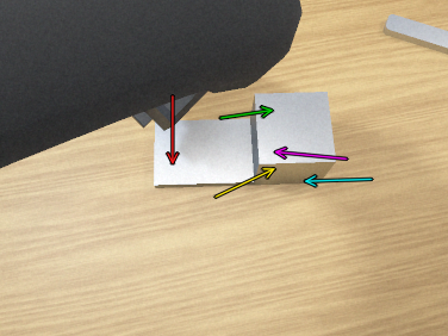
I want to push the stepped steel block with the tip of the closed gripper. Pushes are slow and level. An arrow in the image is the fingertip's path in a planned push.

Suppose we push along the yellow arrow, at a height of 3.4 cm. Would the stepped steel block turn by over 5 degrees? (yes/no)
yes
